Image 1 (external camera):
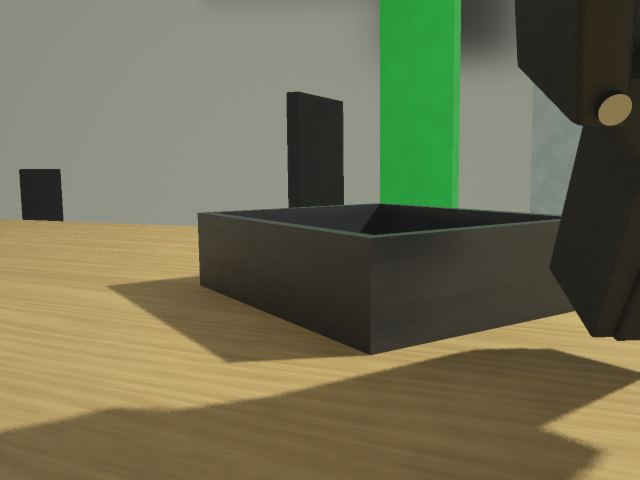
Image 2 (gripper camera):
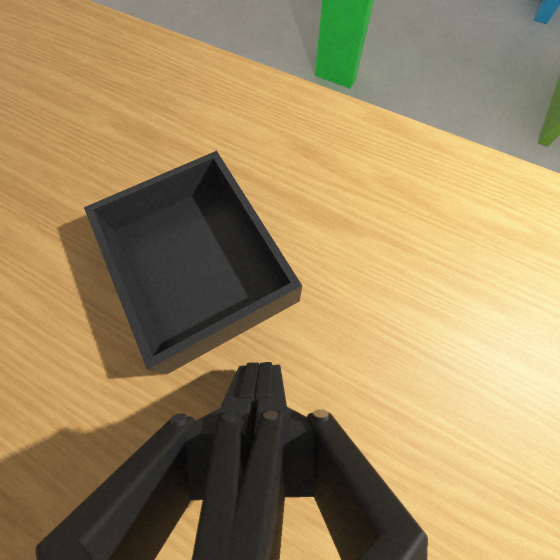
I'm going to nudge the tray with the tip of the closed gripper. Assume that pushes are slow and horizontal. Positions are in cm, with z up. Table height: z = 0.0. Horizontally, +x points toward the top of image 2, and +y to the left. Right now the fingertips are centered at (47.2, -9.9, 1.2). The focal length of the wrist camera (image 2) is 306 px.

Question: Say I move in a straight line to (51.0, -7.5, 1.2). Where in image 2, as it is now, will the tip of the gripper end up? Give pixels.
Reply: (215, 306)

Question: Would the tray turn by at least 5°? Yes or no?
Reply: No

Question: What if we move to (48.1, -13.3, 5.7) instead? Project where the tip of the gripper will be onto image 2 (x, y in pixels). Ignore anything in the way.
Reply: (353, 350)

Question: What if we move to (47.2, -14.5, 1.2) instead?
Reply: (362, 387)
